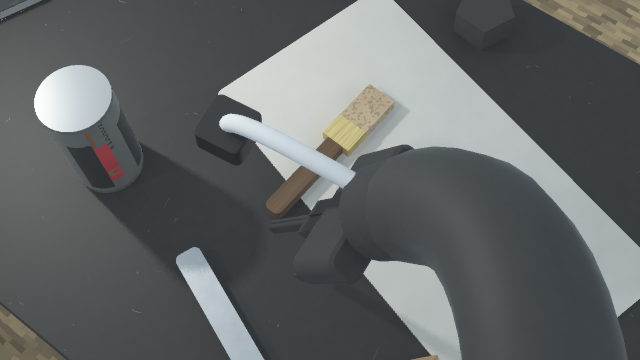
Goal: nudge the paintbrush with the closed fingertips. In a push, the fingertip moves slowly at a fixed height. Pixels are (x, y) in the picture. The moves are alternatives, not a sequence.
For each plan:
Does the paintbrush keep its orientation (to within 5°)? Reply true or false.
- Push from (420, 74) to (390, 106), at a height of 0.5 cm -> true
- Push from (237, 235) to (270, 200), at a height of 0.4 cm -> true
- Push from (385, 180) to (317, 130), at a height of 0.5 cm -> false
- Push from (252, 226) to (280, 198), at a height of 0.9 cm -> true
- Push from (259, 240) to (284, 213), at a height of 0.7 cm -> true
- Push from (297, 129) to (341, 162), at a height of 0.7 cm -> false
